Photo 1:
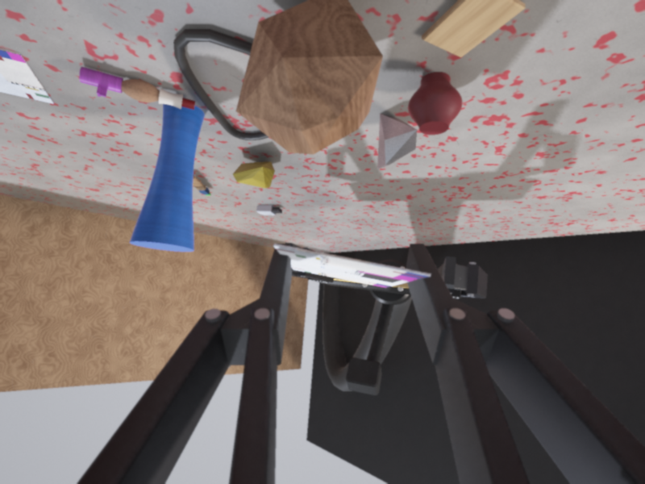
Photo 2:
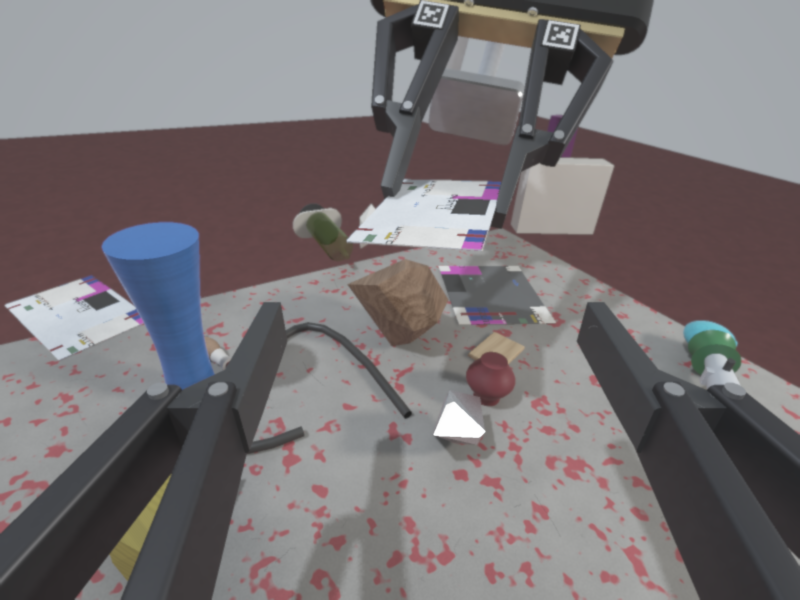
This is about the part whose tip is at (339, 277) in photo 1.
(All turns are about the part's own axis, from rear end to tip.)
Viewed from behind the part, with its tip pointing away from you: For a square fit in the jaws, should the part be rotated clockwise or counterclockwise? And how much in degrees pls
11° counterclockwise
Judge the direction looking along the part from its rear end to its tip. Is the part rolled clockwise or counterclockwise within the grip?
Clockwise
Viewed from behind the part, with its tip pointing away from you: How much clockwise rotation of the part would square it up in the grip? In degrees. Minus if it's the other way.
-11
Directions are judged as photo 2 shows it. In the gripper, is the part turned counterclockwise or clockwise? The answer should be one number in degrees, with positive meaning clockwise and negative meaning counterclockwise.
-11
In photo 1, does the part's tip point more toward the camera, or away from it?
Away
